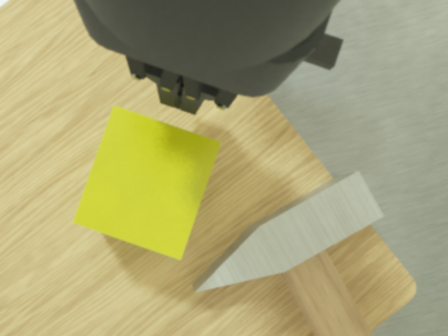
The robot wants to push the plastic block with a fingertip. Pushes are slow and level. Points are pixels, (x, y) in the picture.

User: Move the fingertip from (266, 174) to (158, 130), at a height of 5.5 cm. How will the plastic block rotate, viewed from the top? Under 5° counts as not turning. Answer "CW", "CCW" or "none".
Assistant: CCW
